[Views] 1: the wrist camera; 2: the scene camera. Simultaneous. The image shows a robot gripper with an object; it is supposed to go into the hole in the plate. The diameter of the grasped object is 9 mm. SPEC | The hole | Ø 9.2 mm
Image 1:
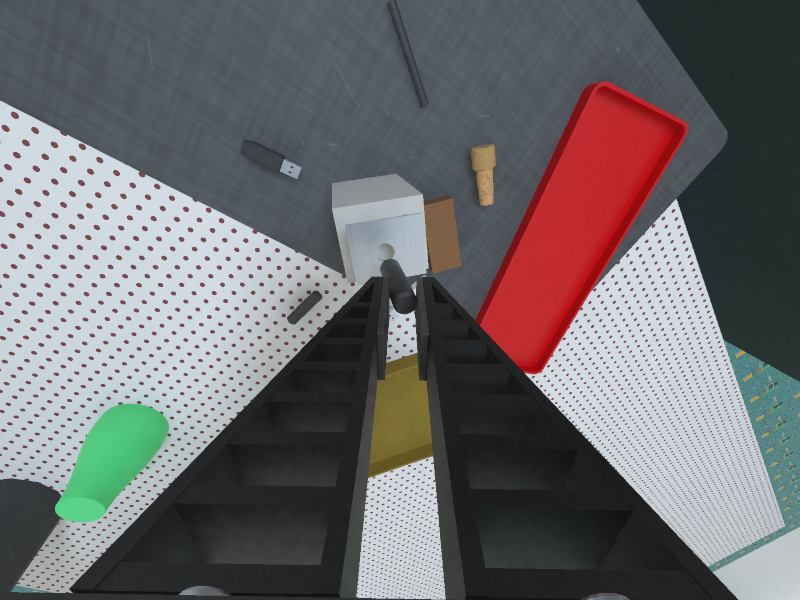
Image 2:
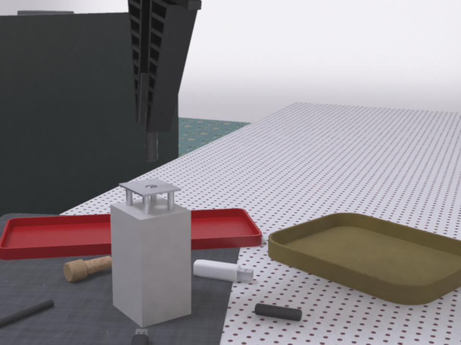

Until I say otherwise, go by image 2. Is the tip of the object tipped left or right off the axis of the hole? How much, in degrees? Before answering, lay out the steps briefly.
Tip at (151, 160)
20 mm back along its center line: (150, 133)
If it were straight, that would be at (151, 133)
The difference has a component of 0.1 px left
At about 1.41 px/mm, that's 0.1 / 1.41 = 0.1 mm
Its back end leans asin(0.1 / 20) = 0° that way
Answer: 0 deg

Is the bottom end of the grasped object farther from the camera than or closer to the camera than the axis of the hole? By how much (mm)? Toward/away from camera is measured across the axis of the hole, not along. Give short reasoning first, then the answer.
Image 2: tip at (151, 160), hole at (151, 186)
Image 1: tip at (389, 267), hole at (385, 252)
Let g be the gap along the axis, d the offset away from image 2's camera, and s the offset to the right in image 2
s ≈ 0.4 mm
In image 2 it looks 18.4 mm out along the axis: 0.97 g + 0.26 d = 18.4
In image 1 it looks -0.7 mm across the axis (right is positive): 0.74 d - 0.68 s = -0.7
Solving: g = 19.1 mm, d = -0.6 mm
Answer: Closer, 0.6 mm
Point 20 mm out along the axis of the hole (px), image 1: (391, 267)
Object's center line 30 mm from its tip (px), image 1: (403, 298)
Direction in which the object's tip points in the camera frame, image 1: [-0.19, -0.46, 0.87]
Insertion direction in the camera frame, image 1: [-0.18, -0.47, 0.87]
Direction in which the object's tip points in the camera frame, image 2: [-0.01, 0.97, 0.23]
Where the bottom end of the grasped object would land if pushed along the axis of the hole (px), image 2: (151, 186)
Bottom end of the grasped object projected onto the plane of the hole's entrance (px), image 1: (383, 252)
